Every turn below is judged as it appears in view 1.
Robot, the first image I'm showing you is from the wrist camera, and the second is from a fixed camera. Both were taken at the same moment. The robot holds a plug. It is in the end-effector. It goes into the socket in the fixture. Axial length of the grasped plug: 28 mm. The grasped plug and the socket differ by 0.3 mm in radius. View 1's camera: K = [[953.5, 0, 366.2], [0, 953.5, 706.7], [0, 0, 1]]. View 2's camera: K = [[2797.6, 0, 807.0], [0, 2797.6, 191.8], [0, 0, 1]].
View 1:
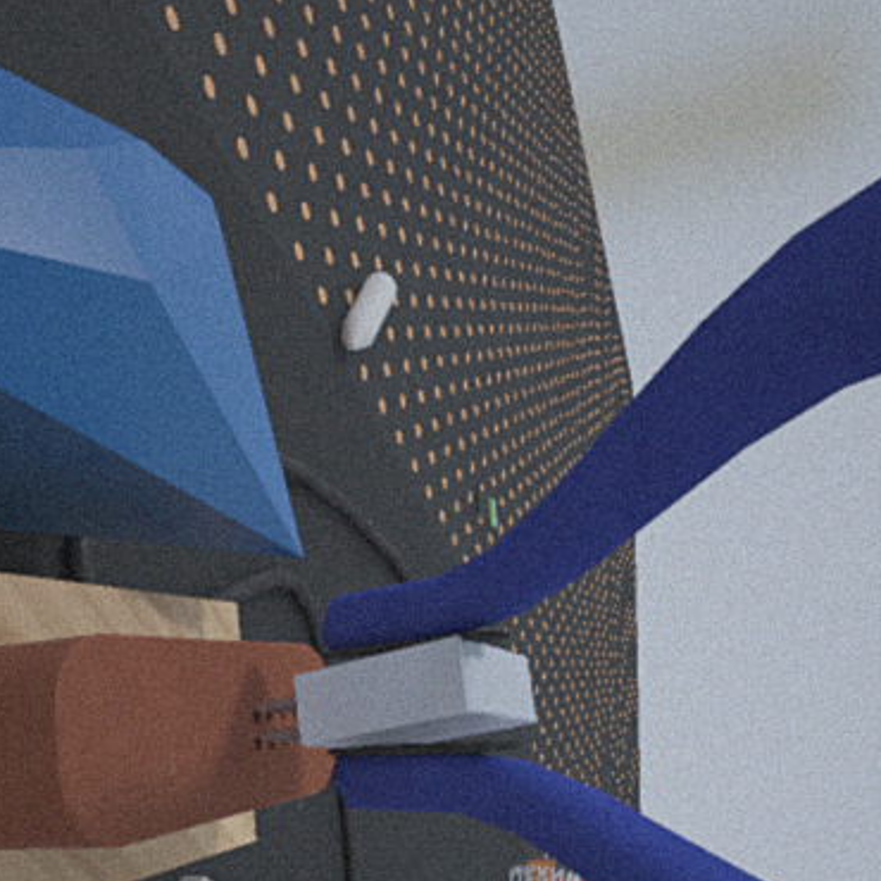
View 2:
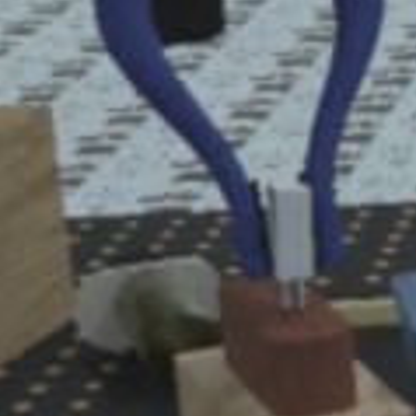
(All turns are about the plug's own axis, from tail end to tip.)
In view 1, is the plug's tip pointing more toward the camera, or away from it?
Away
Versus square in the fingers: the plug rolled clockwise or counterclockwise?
Clockwise
